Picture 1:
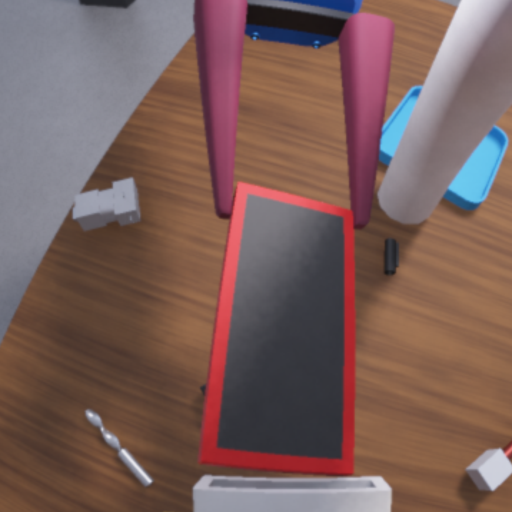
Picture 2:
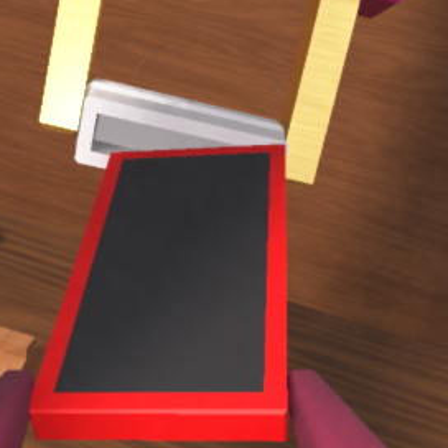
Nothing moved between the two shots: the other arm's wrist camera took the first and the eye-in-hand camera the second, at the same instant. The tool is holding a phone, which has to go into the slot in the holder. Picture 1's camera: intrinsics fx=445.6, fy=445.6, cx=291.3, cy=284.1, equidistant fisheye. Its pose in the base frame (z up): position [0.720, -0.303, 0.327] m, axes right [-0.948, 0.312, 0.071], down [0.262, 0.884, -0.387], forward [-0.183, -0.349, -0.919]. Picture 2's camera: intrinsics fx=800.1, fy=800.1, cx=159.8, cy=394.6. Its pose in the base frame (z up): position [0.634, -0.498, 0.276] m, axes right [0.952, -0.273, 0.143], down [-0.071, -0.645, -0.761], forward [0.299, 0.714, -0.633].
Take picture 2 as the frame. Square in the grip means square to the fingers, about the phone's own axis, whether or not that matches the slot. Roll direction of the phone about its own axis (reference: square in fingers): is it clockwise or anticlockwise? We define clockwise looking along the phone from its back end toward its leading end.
anticlockwise
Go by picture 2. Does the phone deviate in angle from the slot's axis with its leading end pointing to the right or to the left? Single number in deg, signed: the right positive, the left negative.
6.2
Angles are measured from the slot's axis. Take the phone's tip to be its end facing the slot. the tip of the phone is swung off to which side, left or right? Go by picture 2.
right
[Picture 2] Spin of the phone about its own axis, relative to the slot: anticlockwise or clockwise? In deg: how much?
anticlockwise, 17.9°
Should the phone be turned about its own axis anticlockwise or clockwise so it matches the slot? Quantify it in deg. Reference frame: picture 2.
clockwise, 17.9°
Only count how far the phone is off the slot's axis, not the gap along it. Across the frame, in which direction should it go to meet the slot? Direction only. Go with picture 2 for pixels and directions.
left
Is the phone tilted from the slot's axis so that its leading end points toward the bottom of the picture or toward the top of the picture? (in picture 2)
up
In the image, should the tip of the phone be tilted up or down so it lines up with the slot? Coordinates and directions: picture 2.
down
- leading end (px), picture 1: [276, 471]
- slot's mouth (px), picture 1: [292, 485]
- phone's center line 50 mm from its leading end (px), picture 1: [286, 324]
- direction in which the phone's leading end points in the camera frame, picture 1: [-0.05, 0.88, -0.47]
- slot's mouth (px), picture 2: [181, 152]
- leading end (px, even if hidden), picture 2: [198, 160]
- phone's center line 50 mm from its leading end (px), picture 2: [182, 262]
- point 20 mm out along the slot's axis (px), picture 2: [183, 168]
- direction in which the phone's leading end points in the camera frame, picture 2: [0.11, -0.69, 0.72]
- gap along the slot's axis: 4.2 mm
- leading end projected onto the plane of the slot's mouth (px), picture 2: [197, 157]
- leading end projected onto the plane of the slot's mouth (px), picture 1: [276, 484]
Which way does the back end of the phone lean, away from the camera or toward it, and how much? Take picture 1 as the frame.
Away from the camera, 16.6 degrees.
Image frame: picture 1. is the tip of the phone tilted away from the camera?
no
